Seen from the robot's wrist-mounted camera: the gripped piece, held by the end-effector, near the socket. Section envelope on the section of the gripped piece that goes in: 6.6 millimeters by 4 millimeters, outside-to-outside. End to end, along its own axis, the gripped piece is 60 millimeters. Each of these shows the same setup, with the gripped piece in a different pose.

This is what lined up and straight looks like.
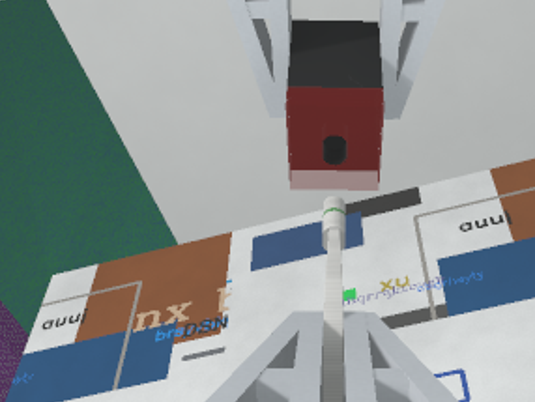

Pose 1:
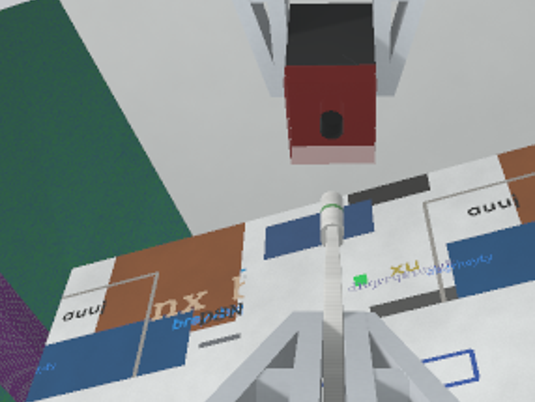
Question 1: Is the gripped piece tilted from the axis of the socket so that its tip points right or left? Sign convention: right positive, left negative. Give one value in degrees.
-1

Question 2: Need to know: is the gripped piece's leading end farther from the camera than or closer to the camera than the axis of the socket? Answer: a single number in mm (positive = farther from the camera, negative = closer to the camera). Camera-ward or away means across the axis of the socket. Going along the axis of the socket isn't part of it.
-3.6

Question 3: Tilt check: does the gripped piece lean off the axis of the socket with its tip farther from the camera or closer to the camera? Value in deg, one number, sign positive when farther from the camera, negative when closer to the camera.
-3
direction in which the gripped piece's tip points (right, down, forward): [-0.03, -0.78, 0.62]

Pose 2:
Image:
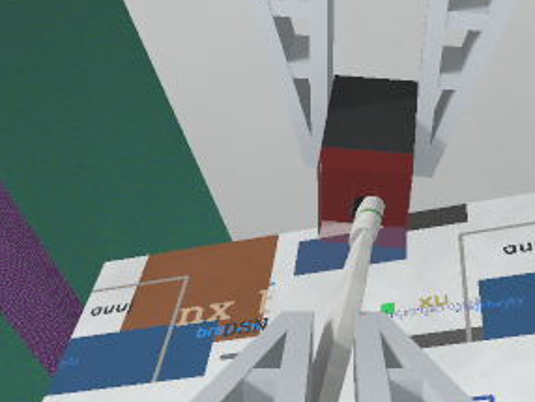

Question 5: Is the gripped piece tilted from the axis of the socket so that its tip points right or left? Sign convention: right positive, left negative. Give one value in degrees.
6

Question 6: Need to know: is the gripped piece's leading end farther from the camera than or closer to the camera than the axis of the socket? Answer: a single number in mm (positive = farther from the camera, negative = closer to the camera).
-11.7

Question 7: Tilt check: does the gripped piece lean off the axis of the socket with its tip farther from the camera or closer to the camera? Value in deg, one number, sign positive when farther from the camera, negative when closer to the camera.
-1
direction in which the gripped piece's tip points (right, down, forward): [0.19, -0.76, 0.62]

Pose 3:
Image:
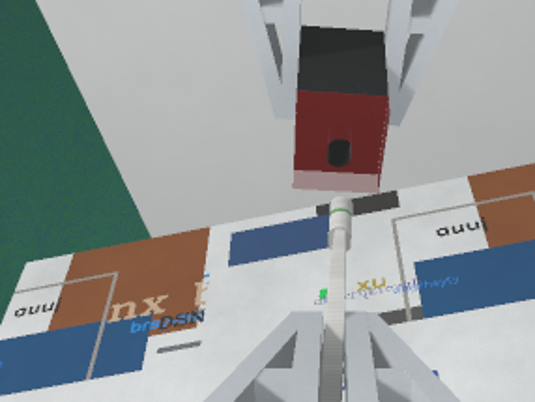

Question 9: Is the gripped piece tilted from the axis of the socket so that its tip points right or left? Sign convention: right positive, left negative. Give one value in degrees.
2

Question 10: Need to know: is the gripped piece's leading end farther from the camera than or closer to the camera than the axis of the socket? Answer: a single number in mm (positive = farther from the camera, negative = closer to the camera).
-4.4

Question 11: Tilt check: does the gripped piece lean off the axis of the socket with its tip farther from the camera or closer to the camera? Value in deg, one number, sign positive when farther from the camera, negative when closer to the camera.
0
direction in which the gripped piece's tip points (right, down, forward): [0.02, -0.75, 0.66]

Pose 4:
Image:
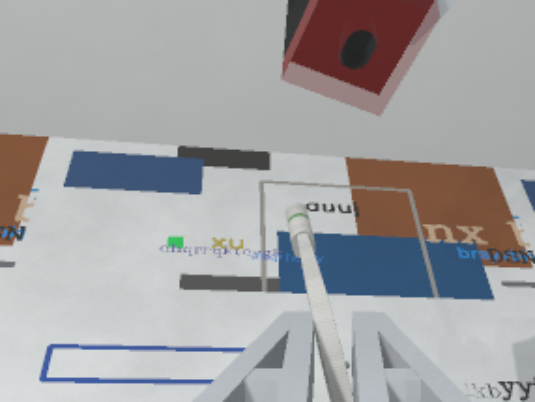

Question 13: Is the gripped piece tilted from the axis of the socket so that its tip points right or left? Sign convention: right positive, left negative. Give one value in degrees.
-11

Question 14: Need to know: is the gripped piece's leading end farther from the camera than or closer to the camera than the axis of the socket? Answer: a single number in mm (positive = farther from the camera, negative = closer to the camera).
29.4

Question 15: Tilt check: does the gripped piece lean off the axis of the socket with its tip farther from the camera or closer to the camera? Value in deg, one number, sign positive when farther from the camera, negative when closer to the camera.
4
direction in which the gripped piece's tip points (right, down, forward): [-0.21, -0.71, 0.67]

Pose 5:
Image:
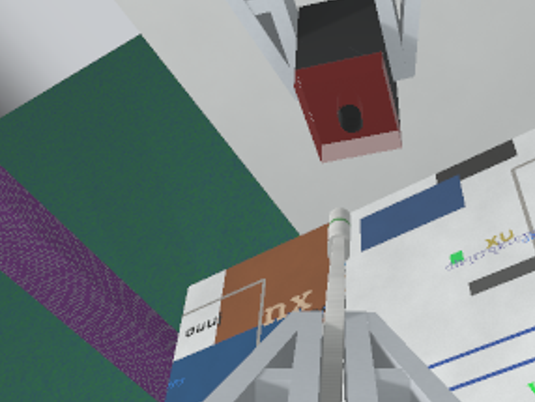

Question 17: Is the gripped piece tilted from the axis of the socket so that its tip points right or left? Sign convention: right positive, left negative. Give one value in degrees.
2

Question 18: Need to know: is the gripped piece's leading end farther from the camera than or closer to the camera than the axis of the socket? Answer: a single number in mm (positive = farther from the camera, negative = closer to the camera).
0.1

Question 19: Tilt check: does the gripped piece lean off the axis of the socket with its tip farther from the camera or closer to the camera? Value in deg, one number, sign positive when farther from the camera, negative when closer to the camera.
8
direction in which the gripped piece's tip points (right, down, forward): [0.01, -0.67, 0.74]

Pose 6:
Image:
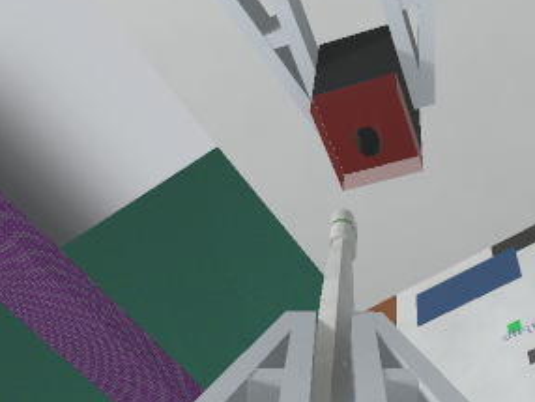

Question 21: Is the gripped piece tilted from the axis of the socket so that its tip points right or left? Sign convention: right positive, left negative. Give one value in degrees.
0

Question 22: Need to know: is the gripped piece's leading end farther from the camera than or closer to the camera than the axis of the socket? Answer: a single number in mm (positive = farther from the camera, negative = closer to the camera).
0.9

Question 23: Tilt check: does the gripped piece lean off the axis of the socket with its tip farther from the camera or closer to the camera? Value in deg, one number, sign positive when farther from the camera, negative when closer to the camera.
1
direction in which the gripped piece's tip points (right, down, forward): [0.04, -0.67, 0.74]

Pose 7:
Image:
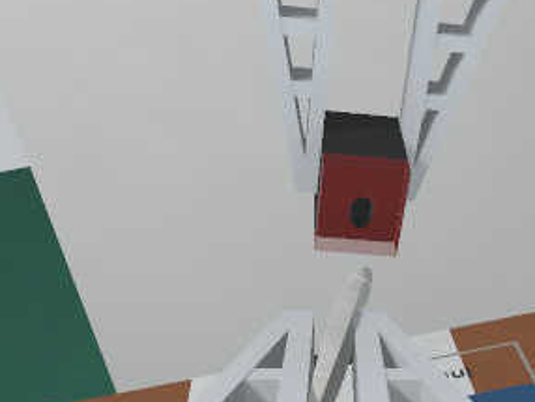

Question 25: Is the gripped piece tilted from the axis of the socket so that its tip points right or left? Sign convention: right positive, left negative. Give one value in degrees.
7

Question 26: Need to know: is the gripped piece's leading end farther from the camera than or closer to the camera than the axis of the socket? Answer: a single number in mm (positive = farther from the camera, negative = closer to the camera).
3.3

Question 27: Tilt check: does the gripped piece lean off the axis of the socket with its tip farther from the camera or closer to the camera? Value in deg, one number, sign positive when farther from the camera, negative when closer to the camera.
19
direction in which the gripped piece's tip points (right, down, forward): [0.11, -0.27, 0.96]
